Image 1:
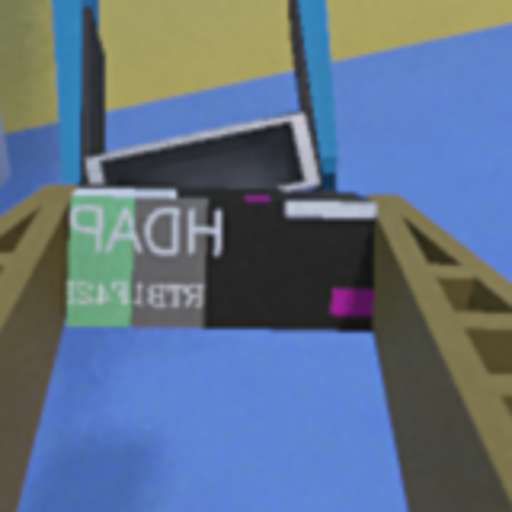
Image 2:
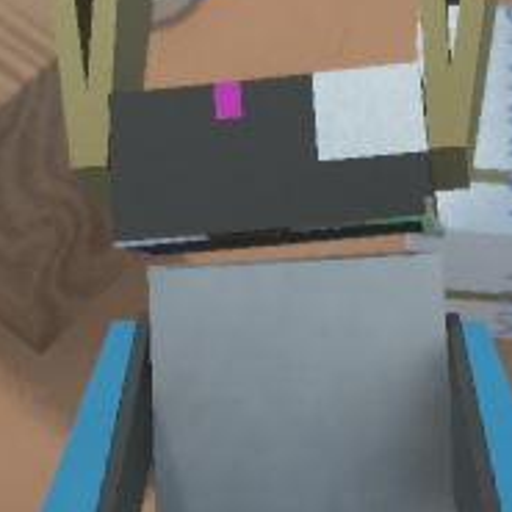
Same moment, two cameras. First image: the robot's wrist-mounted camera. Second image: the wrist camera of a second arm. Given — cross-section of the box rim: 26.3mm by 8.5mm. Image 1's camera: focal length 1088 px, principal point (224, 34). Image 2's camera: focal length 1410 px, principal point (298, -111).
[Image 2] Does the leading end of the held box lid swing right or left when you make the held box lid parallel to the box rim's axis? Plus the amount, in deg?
left, 1.1°
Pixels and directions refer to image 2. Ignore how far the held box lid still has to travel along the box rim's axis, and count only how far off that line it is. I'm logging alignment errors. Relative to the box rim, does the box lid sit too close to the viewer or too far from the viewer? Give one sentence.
It sits too far from the viewer.
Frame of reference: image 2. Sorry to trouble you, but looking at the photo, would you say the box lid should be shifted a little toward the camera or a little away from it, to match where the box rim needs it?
toward
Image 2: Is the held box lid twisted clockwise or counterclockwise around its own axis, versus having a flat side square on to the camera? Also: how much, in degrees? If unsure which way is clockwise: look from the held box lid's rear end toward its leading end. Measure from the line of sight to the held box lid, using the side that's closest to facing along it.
clockwise, 8.0°
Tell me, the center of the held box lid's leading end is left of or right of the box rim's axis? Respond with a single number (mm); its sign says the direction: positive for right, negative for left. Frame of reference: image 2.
-1
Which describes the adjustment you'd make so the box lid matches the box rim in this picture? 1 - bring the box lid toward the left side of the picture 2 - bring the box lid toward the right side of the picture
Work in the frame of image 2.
2
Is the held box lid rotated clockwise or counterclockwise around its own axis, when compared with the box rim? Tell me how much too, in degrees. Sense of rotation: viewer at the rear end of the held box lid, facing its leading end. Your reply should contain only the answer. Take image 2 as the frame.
clockwise, 13.5°
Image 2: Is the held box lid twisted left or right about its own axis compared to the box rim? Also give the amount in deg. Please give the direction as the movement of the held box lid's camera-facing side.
left, 13.5°
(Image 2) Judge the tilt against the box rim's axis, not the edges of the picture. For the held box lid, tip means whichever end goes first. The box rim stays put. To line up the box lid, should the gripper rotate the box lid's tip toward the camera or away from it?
Rotate the tip 8.3° away from the camera.
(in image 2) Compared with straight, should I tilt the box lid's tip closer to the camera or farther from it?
Farther from the camera.
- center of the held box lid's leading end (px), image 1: (217, 244)
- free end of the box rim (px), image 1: (202, 171)
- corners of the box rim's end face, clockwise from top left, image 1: (85, 159), (303, 113), (319, 183), (98, 230)
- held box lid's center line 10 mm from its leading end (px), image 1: (220, 257)
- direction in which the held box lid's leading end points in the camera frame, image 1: [-0.04, 0.06, 1.00]
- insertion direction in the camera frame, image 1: [0.00, 0.20, 0.98]
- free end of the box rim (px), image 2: (291, 259)
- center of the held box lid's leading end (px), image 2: (281, 238)
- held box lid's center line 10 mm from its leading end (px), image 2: (274, 137)
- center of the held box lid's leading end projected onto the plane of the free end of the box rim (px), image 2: (282, 255)
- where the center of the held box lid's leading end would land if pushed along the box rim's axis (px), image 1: (217, 244)
